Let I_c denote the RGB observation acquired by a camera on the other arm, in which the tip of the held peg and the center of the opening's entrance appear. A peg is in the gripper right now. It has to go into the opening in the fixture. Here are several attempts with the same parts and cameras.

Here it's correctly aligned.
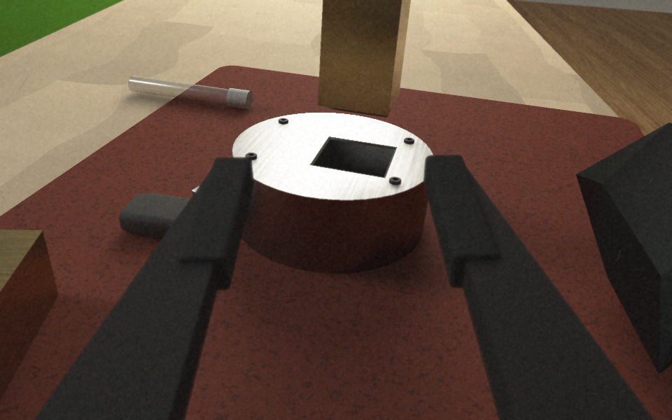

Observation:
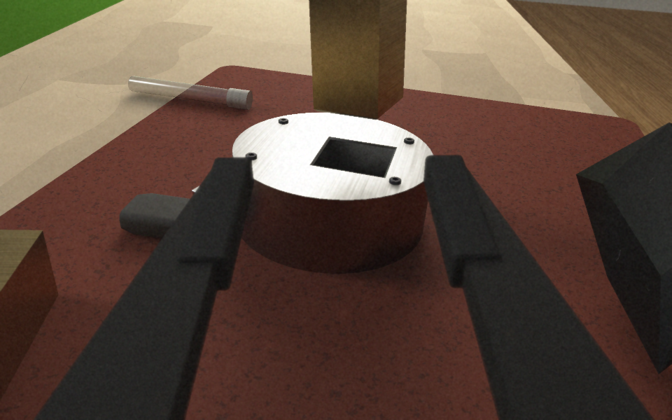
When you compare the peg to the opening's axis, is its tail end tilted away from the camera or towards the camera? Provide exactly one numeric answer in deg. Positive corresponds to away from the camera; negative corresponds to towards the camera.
1

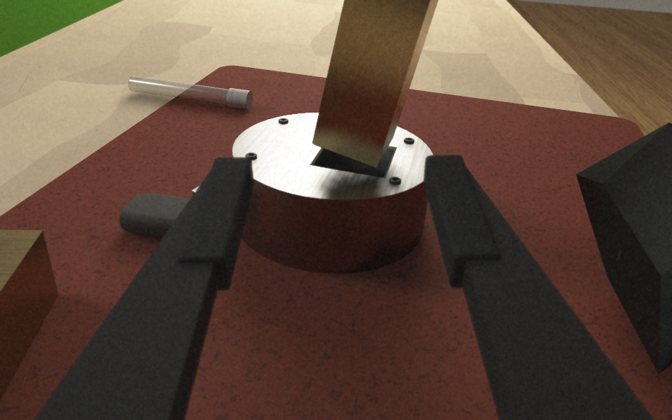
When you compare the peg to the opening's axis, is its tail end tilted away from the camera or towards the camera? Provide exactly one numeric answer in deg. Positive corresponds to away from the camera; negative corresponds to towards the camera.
-6
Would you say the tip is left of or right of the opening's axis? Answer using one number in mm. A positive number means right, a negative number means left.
-1.3

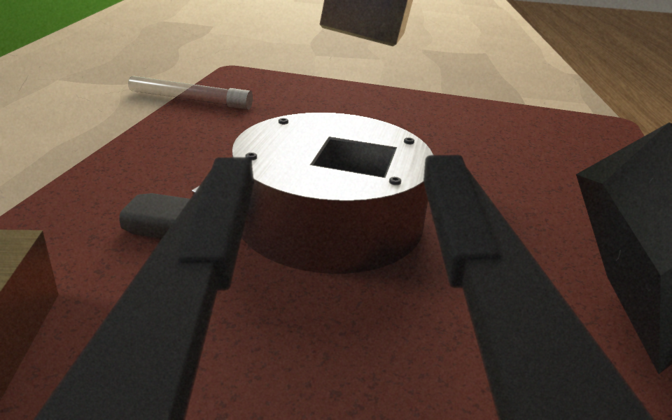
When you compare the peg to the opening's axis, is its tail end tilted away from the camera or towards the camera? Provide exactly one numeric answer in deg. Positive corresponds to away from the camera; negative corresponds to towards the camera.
4
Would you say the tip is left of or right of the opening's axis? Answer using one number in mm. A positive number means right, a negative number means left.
-1.1

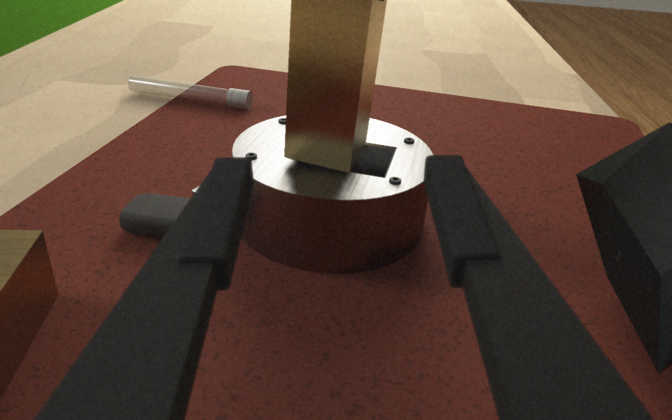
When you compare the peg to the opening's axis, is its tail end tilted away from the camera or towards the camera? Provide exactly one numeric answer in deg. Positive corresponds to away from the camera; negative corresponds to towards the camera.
-6
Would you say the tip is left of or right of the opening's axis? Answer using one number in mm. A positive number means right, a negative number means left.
-13.4

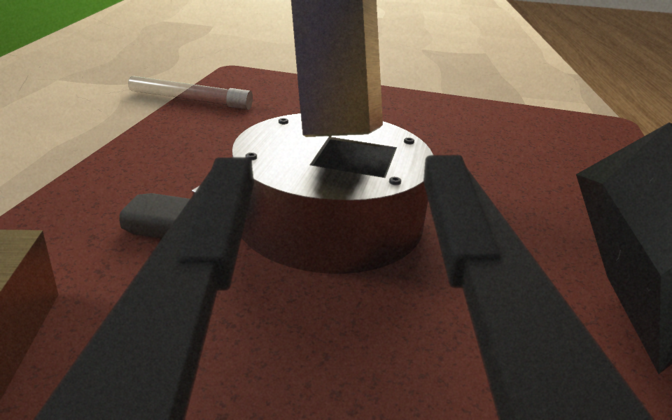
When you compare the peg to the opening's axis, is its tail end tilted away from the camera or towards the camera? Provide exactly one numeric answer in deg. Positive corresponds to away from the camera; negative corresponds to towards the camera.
17
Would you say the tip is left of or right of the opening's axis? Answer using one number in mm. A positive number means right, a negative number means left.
-5.8

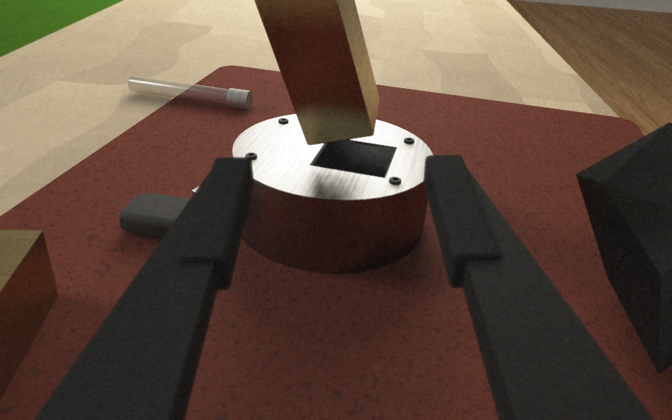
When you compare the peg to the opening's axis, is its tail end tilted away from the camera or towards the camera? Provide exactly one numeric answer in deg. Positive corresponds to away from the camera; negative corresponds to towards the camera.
-10
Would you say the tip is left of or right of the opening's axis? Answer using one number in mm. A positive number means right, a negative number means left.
-5.8

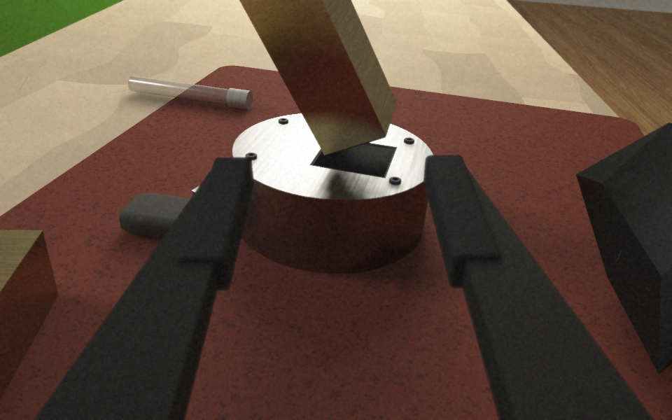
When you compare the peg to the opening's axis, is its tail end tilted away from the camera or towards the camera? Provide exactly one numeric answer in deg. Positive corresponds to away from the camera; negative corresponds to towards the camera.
-3
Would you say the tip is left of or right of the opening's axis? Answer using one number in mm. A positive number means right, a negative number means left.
2.3
